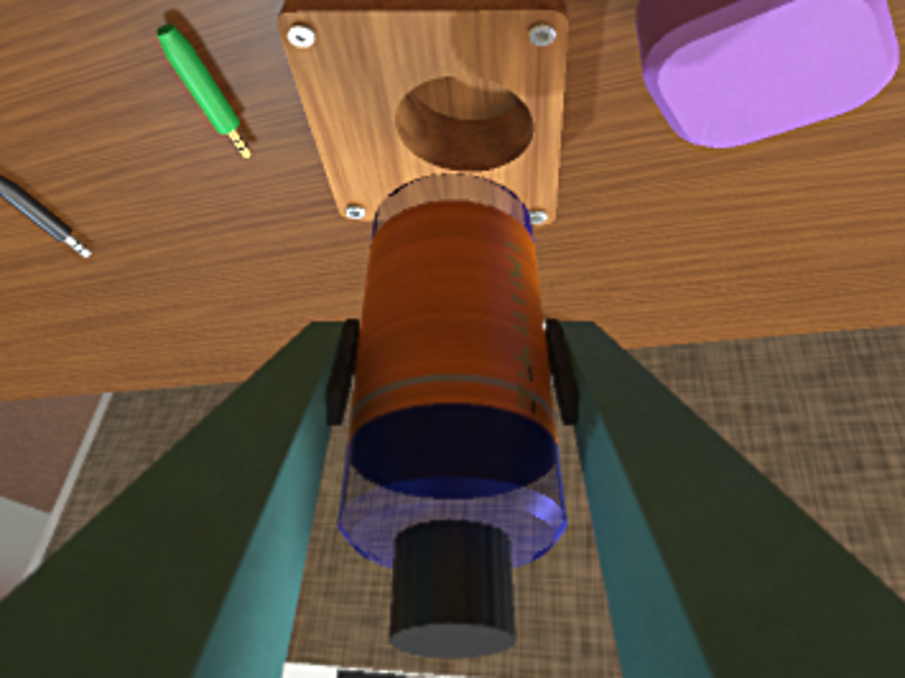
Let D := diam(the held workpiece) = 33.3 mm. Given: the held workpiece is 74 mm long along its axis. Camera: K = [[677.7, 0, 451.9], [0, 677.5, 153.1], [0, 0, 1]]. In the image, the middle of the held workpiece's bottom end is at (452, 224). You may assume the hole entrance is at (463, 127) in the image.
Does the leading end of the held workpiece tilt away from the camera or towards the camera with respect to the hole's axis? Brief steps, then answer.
If it were straight, the held workpiece would be seen about 55° from end-on
It's seen about 47° from end-on
Its back end leans 55 - 47 = 8° towards the camera, so its leading end points away from the camera
So: away
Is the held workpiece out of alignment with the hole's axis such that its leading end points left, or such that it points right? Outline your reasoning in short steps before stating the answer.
Leading end at (452, 224)
50 mm back along its center line: (452, 460)
If it were straight, that would be at (425, 474)
The difference has a component of 25.0 px right
At about 6.26 px/mm, that's 25.0 / 6.26 = 4.0 mm
Its back end leans asin(4.0 / 50) = 5° that way, so its leading end points left
So: left
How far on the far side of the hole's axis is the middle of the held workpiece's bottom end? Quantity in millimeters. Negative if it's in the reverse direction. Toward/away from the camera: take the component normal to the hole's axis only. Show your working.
Leading end at (452, 224), hole at (463, 127)
Gap along the axis ≈ 32.6 mm
Pushed straight in, it lands at (464, 114)
Its miss has a component of 13.1 px towards the camera
Scale that way ≈ 2.82 px/mm
Offset = 13.1 / 2.82 = 4.6 mm
So: -4.6
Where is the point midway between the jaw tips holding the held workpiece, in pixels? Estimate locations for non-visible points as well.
(452, 332)
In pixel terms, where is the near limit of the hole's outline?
(469, 76)
